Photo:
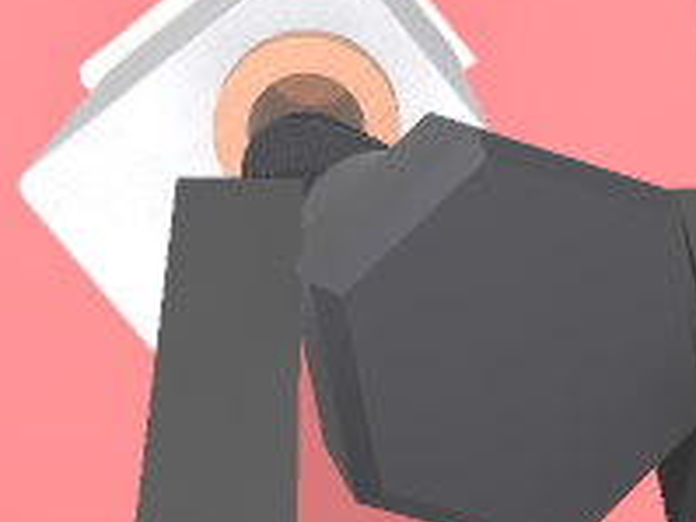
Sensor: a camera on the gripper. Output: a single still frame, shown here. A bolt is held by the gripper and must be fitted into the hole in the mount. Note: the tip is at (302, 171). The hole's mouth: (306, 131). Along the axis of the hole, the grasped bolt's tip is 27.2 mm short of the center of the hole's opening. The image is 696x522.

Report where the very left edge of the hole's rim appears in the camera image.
(246, 130)
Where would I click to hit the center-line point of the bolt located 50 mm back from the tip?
(370, 226)
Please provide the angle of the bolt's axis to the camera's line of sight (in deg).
12°
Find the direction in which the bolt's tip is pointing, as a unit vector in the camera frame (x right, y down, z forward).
[-0.14, -0.01, 0.99]
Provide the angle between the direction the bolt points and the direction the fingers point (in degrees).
38°
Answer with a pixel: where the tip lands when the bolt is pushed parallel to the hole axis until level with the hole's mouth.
(306, 129)
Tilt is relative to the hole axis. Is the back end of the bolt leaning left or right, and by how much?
Right, 11°
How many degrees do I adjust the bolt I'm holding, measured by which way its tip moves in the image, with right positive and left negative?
11°
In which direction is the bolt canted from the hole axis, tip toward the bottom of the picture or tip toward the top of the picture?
Down
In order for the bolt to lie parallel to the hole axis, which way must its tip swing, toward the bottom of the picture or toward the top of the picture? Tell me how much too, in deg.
Up, 8°
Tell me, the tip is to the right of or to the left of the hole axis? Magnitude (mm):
0.0 mm
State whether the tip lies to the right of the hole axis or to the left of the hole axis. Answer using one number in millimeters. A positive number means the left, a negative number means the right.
0.0
